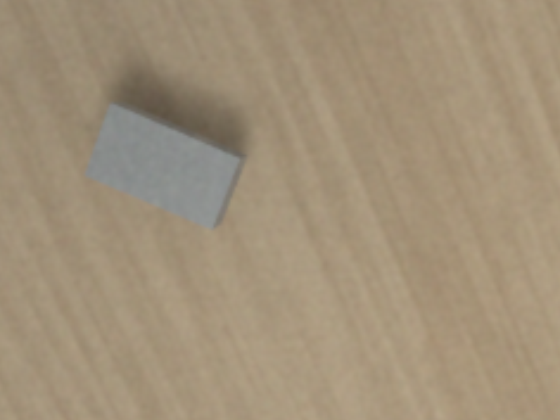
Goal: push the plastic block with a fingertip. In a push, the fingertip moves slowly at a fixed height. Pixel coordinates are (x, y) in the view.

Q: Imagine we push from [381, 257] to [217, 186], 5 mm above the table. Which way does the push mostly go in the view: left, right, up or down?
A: left

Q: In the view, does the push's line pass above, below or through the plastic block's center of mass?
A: Through it

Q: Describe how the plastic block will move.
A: It slides along with almost no turn.
